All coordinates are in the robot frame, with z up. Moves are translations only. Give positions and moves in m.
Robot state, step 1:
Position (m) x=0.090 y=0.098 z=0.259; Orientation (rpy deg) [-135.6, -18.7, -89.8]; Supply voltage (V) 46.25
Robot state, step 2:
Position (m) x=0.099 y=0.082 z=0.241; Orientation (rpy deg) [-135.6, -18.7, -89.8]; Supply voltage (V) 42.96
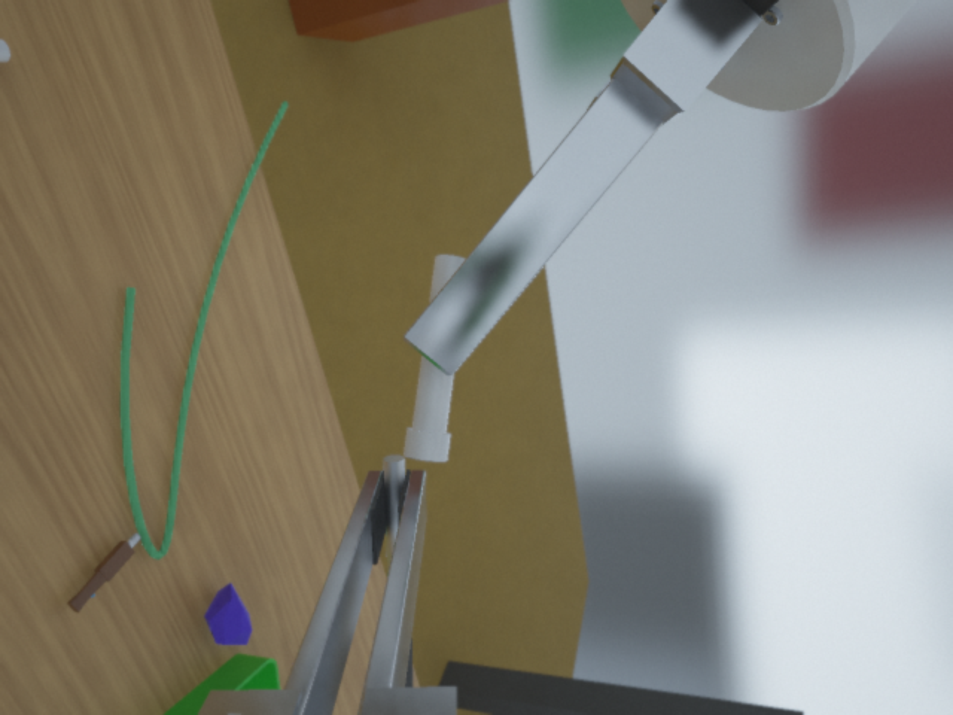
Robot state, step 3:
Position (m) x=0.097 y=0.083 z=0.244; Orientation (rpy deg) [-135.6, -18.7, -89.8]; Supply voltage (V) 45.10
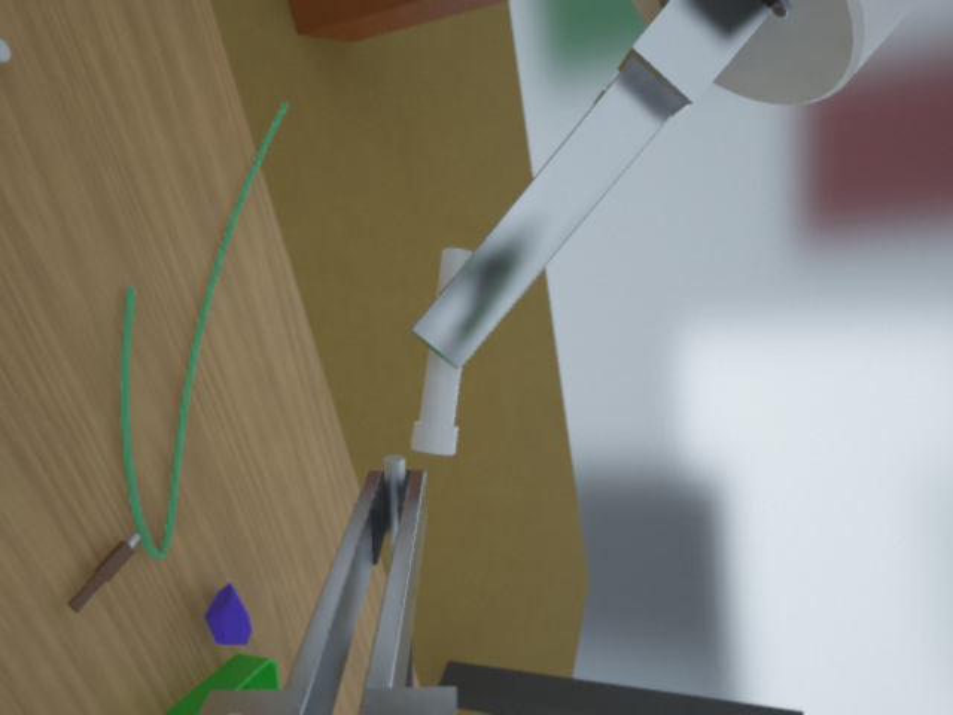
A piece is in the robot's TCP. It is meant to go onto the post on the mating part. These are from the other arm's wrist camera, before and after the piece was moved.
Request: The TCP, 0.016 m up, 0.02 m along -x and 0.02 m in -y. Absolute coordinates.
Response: x=0.077 y=0.063 z=0.260
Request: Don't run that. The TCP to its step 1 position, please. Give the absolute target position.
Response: x=0.090 y=0.098 z=0.259
